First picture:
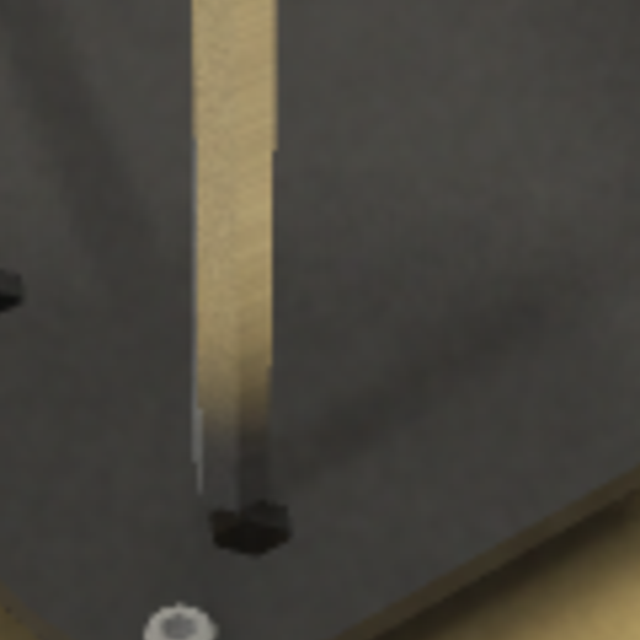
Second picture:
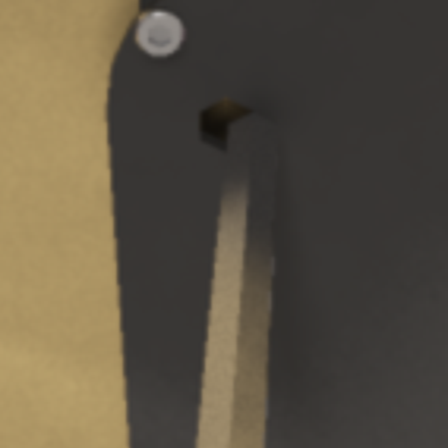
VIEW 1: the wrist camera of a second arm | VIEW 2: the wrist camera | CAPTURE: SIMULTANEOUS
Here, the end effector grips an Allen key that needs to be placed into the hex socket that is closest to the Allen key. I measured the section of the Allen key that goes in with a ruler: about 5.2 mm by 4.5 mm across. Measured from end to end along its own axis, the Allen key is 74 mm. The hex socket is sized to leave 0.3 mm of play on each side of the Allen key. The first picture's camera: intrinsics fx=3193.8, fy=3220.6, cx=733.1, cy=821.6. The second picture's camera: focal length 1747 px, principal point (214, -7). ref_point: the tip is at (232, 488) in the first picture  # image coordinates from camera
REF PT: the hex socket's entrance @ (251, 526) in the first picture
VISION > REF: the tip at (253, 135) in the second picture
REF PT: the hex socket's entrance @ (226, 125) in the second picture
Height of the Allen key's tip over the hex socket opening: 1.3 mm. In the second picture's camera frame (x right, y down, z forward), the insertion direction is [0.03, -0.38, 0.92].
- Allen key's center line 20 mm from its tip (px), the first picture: (232, 245)
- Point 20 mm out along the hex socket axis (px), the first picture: (242, 282)
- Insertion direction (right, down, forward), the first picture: [-0.09, 0.66, 0.74]
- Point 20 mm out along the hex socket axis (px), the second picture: (221, 234)
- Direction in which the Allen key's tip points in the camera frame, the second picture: [0.05, -0.40, 0.92]
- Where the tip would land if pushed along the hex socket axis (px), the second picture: (253, 129)
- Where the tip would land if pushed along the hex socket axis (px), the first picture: (233, 502)

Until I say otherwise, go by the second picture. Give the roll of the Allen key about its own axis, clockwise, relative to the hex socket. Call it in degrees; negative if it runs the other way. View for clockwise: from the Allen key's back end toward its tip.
2

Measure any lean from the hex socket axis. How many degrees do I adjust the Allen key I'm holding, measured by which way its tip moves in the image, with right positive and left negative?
-2°

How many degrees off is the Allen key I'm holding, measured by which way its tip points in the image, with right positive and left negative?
2°

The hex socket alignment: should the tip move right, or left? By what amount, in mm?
Left, 2.5 mm

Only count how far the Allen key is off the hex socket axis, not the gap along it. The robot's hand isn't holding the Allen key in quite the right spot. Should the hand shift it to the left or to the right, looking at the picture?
It should shift it to the left.

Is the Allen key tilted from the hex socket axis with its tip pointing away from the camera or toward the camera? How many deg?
Toward, 1°

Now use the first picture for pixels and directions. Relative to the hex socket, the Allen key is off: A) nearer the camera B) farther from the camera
B
